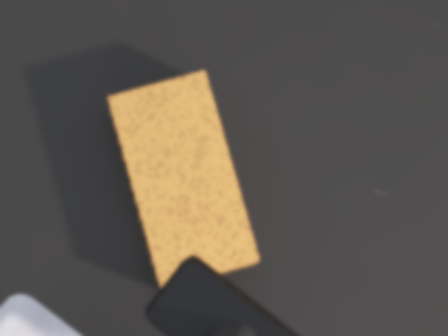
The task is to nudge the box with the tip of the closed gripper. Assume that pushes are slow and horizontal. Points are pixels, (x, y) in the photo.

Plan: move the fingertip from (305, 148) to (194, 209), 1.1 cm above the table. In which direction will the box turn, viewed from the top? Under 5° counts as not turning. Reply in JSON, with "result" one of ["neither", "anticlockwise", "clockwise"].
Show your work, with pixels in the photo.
In the photo, it goes mostly left.
The center of mass is at (182, 181).
The push's line passes below the center of mass.
Pushing left, below the center of mass, turns it clockwise.
Answer: {"result": "clockwise"}
